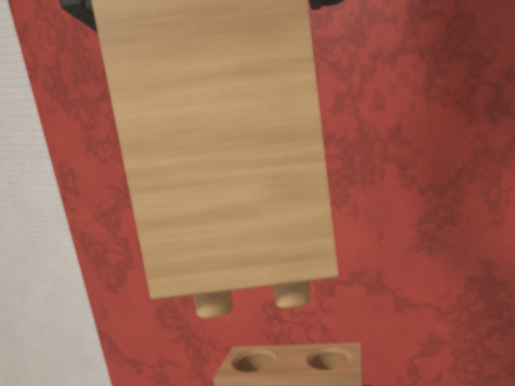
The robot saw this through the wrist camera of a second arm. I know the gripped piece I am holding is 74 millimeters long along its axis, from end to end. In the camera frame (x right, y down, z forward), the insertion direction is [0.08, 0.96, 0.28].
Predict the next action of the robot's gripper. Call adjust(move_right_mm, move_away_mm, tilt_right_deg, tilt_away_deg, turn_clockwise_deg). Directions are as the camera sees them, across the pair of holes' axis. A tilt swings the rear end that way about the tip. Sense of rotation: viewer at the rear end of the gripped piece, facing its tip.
adjust(6.6, -1.3, 1, -6, 7)

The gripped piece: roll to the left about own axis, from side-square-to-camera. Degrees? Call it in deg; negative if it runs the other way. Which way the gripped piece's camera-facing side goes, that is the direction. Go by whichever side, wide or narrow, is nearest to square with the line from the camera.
+10
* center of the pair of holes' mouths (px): (291, 359)
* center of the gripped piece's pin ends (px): (255, 308)
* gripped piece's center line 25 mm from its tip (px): (237, 194)
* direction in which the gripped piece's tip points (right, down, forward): [0.12, 0.98, 0.17]
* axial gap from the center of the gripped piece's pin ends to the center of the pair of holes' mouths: 12.9 mm
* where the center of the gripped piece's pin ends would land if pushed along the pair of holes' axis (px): (261, 360)
